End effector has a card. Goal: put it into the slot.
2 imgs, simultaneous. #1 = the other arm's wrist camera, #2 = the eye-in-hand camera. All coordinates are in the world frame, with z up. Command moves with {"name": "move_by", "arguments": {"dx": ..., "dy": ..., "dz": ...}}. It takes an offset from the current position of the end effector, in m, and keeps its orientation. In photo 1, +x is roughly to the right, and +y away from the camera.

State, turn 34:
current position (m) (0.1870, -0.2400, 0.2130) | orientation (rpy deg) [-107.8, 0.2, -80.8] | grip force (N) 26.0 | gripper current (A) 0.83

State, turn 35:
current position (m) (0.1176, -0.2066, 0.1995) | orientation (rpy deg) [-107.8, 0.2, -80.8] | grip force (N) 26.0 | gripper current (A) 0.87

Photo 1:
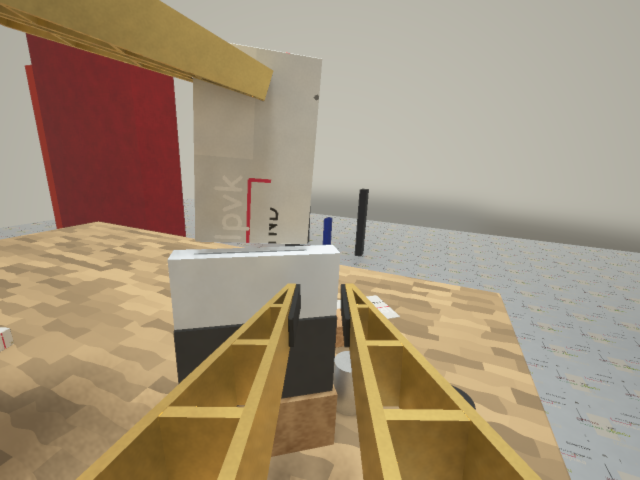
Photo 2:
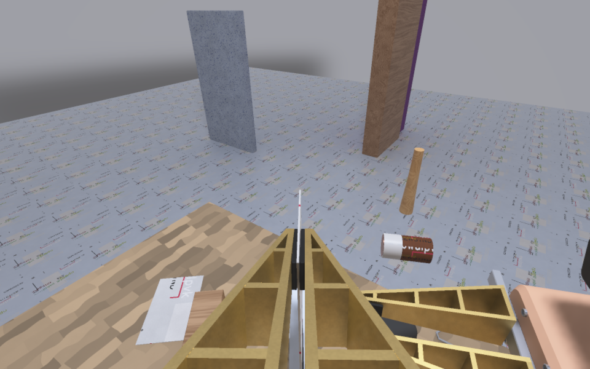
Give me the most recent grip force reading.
26.0 N

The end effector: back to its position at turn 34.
{"name": "move_by", "arguments": {"dx": 0.0694, "dy": -0.0334, "dz": 0.0135}}
